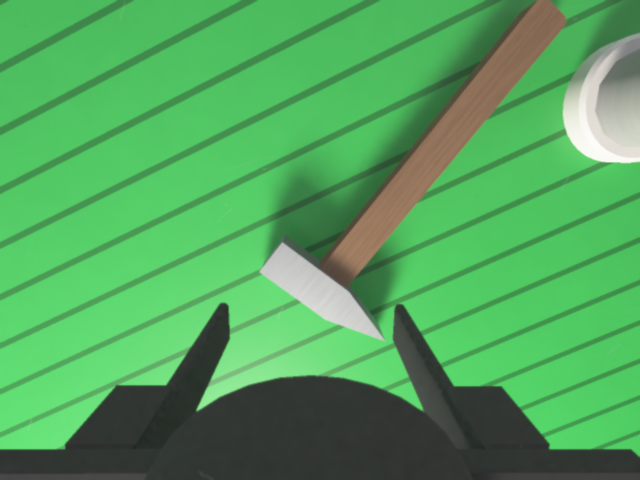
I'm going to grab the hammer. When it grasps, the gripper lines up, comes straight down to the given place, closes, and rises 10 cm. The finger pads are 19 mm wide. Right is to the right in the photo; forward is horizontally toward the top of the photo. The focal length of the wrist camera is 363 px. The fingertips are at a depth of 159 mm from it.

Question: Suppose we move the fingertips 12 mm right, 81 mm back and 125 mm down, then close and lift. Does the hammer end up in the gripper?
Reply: No

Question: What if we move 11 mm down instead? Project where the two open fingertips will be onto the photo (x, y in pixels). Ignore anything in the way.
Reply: [235, 311] and [387, 312]

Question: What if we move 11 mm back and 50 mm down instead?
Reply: [250, 300] and [373, 301]

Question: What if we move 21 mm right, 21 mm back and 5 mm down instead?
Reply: [280, 358] and [434, 359]

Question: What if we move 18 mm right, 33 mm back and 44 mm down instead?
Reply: [281, 340] and [404, 341]
